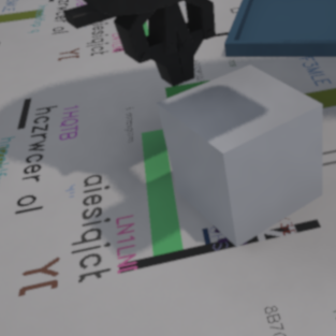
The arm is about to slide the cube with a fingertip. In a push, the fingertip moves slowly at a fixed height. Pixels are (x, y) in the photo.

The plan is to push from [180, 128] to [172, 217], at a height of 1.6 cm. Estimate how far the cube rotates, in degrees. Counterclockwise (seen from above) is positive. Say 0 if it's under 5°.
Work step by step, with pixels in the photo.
In the photo, it goes mostly down.
The center of mass is at [243, 151]. Projected to the push's height, it's at [246, 171].
The push's line passes left of the center of mass.
Pushing down, left of the center of mass, turns it counterclockwise.
Answer: 45
